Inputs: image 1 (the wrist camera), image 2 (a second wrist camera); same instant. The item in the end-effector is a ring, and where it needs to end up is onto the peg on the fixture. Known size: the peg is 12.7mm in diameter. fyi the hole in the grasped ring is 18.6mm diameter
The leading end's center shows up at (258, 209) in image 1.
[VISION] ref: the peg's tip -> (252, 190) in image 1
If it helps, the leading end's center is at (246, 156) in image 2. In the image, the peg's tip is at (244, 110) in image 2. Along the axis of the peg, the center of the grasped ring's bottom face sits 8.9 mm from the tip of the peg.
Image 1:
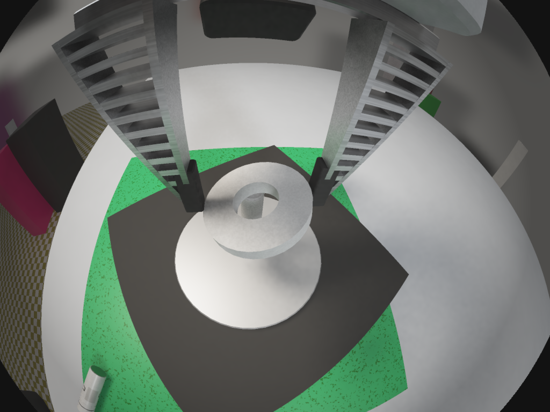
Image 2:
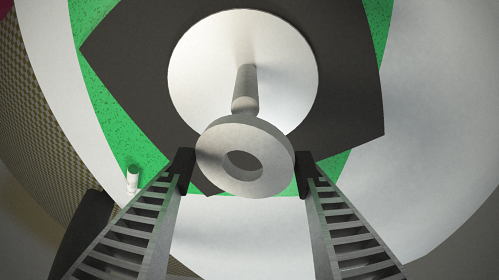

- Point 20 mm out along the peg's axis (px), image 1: (253, 160)
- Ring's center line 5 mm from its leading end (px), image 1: (256, 202)
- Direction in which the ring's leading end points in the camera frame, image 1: [0.15, 0.59, 0.79]
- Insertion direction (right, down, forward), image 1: [-0.09, 0.61, 0.79]
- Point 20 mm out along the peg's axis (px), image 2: (243, 138)
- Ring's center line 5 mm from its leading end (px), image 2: (243, 163)
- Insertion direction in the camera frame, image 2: [0.01, -0.62, 0.78]
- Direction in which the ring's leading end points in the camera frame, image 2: [0.24, -0.59, 0.77]
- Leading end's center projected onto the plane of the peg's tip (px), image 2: (246, 144)
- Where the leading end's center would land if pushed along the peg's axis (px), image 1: (257, 221)
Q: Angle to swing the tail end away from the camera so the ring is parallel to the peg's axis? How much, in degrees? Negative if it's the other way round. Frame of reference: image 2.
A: 0.7
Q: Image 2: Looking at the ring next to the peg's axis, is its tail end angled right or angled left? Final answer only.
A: Left
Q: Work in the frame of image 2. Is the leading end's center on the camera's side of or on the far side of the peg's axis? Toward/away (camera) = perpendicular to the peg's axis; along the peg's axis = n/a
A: Far side
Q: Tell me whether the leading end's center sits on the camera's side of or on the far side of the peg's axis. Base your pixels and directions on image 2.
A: Far side
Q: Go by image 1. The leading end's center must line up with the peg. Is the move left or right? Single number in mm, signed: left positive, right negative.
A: 3
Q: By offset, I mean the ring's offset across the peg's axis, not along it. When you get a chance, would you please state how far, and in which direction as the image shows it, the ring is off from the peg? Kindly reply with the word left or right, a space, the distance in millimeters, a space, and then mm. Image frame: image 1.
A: right 3 mm
